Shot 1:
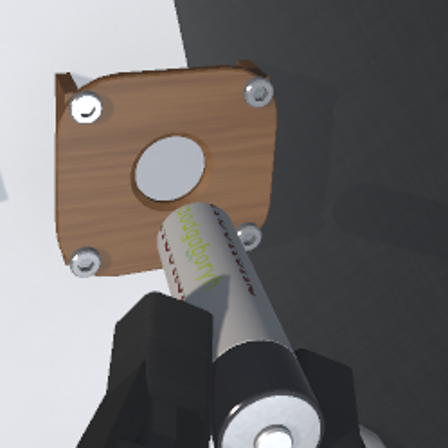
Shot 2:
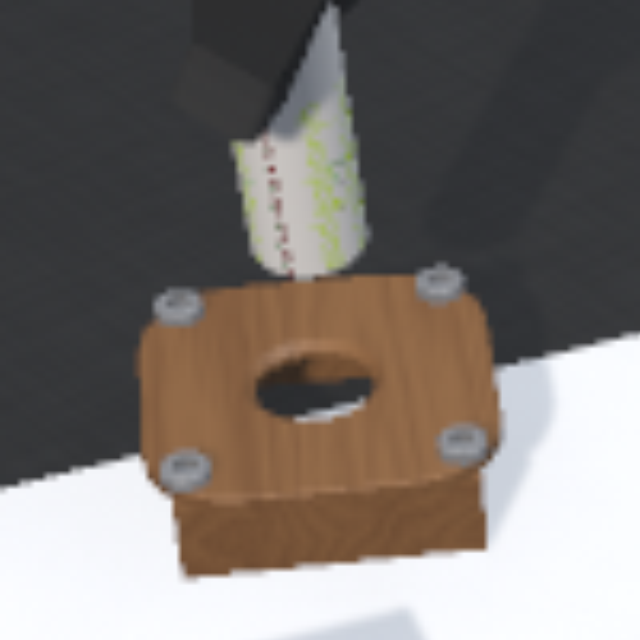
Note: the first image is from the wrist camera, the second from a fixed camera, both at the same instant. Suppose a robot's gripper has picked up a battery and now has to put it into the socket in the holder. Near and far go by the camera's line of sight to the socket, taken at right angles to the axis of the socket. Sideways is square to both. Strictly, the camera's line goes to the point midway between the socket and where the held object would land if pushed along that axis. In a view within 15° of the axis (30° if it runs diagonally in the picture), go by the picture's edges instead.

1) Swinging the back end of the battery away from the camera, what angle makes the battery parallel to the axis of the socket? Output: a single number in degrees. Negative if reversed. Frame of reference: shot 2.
7
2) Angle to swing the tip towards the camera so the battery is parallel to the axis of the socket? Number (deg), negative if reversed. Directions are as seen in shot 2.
7
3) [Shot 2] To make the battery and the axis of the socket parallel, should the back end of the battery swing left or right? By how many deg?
right, 2 deg
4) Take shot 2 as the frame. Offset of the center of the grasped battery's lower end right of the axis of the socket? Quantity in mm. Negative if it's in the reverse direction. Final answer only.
1
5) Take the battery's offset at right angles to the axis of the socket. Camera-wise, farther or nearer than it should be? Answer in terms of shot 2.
Nearer
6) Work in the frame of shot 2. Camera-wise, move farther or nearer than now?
Farther
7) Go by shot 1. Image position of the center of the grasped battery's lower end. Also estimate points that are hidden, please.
[195, 237]
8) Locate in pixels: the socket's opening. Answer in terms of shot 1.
[172, 172]
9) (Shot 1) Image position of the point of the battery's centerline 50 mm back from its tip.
[271, 439]
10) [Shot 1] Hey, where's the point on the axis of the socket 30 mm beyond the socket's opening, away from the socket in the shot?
[222, 250]
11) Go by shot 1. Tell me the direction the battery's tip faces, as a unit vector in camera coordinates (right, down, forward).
[-0.24, -0.28, 0.93]
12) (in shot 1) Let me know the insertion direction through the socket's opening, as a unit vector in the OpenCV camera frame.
[-0.36, -0.32, 0.88]
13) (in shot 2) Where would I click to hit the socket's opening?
[313, 379]
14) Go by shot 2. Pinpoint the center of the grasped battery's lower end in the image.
[309, 241]
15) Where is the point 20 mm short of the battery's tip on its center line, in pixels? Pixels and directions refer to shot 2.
[289, 113]
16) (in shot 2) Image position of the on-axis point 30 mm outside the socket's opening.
[291, 179]
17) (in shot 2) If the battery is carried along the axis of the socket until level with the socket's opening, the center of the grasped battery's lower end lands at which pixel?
[325, 389]
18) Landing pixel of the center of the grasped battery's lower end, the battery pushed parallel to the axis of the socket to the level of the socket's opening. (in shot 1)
[161, 180]
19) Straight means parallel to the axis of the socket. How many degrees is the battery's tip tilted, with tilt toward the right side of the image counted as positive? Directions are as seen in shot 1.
5°
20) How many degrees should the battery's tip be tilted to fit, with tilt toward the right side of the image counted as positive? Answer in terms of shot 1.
-5°
